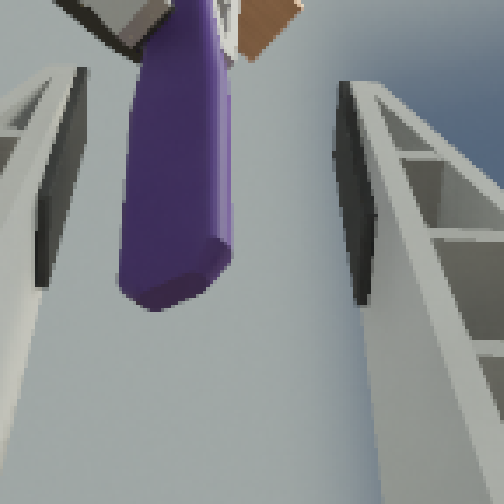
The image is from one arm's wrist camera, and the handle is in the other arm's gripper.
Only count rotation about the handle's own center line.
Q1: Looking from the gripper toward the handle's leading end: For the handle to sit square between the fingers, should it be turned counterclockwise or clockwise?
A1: Clockwise
